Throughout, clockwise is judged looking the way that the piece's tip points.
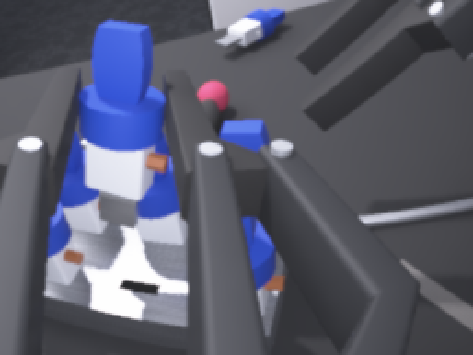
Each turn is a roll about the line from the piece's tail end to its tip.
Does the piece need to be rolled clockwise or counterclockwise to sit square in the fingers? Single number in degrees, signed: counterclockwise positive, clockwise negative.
24
